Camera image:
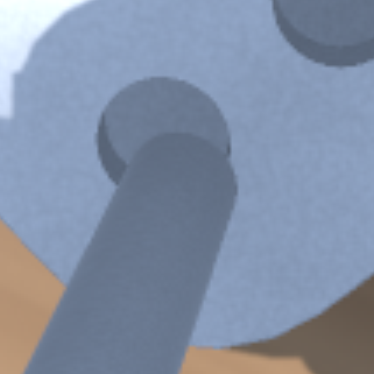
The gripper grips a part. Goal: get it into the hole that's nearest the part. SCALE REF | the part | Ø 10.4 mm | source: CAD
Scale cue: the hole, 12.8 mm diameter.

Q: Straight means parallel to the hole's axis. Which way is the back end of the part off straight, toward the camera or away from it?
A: Away from the camera, by 2°.

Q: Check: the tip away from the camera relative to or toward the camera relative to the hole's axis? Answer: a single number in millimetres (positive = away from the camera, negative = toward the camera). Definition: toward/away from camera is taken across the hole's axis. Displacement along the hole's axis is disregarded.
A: +1.4

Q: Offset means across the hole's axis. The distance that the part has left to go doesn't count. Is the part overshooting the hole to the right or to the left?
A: right

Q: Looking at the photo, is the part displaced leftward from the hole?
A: No

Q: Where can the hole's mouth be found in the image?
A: (163, 143)

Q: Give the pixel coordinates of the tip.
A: (182, 183)

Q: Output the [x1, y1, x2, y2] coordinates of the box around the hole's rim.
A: [97, 77, 230, 207]

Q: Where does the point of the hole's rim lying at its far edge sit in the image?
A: (150, 205)

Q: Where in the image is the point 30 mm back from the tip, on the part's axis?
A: (123, 325)

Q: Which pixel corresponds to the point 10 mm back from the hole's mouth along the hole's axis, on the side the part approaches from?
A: (154, 180)

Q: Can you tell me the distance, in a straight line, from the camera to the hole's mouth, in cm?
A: 15.8 cm

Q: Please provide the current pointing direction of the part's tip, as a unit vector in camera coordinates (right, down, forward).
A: [0.09, -0.55, 0.83]

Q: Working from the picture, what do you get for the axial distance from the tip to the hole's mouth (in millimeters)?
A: 5.5 mm

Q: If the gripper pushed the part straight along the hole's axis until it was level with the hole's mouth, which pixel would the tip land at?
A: (186, 163)

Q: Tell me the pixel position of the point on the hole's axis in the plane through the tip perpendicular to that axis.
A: (158, 163)
